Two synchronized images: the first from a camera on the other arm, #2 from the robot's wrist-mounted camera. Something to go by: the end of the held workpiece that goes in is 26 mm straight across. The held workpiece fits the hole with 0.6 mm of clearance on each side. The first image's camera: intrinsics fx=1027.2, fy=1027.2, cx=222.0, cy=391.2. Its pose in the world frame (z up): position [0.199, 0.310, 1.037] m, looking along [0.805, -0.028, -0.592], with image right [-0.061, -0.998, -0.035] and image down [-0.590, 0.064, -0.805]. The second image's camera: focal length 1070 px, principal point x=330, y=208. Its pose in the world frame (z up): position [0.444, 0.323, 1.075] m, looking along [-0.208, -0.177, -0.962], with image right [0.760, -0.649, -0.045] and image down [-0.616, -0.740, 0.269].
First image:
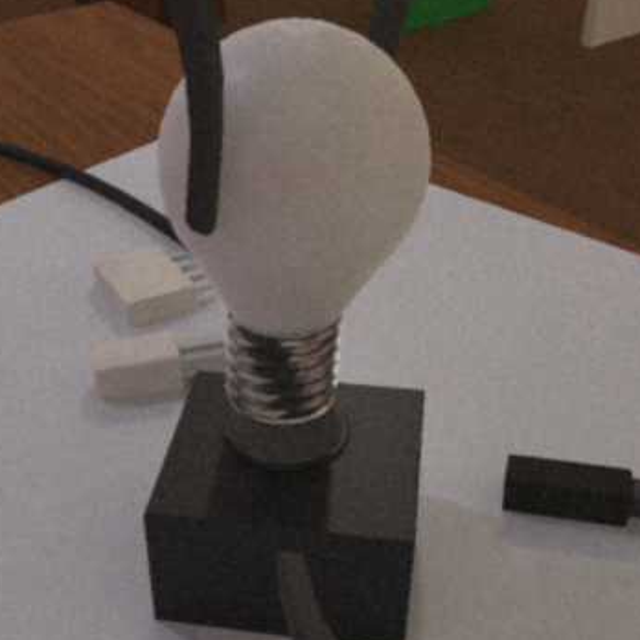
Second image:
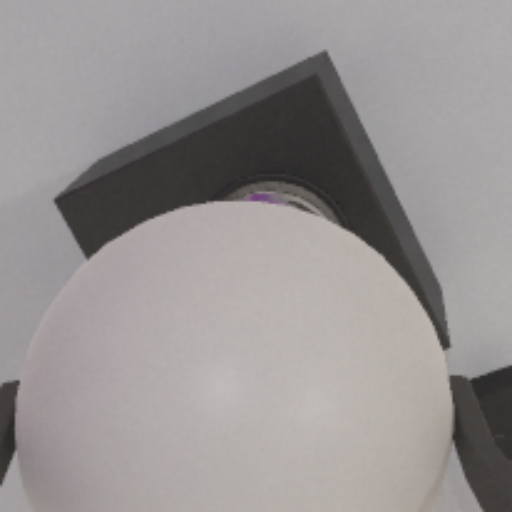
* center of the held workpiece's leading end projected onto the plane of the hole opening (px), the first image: x=280, y=422
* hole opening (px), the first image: x=285, y=426
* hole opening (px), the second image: x=273, y=252

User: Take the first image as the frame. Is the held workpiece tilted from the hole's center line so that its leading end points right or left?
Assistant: left
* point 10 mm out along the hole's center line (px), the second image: x=268, y=269
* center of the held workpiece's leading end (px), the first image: x=280, y=395

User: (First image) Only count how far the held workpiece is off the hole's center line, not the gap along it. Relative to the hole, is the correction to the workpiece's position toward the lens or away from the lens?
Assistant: Toward the lens

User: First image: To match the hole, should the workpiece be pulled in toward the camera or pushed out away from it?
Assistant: Pulled in
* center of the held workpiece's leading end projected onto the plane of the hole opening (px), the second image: x=276, y=242
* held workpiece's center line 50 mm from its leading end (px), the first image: x=290, y=200
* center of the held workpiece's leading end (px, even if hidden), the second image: x=272, y=256
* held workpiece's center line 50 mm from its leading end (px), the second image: x=244, y=385

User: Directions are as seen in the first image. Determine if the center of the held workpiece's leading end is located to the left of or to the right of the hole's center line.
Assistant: left

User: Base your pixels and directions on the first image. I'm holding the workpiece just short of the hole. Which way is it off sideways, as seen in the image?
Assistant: Left.

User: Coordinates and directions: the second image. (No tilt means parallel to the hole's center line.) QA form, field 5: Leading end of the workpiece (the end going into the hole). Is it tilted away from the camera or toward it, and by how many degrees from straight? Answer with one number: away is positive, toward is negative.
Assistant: -2°
